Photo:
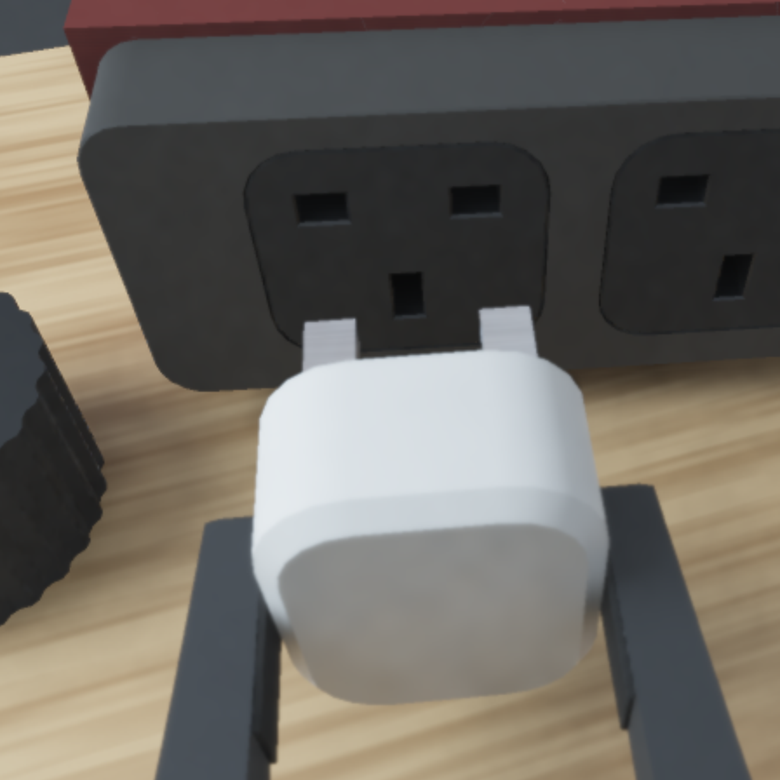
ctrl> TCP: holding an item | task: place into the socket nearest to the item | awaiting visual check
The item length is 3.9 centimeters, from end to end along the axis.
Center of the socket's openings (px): (404, 258)
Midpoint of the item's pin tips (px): (424, 374)
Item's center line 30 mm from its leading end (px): (436, 559)
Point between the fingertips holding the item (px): (434, 517)
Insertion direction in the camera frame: [-0.10, -0.82, 0.57]
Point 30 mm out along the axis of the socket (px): (412, 407)
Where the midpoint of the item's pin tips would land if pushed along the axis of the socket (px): (416, 251)
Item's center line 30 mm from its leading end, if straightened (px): (436, 559)
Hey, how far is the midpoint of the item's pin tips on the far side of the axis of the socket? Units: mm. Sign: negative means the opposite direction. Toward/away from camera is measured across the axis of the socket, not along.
-1.2
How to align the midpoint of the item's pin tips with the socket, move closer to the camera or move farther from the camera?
Farther
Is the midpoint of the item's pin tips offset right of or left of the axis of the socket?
Right
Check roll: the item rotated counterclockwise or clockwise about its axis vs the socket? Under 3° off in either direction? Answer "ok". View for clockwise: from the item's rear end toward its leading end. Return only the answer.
ok
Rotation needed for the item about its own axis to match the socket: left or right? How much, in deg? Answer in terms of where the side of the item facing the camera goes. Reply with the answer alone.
Right, 1°
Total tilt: 0°
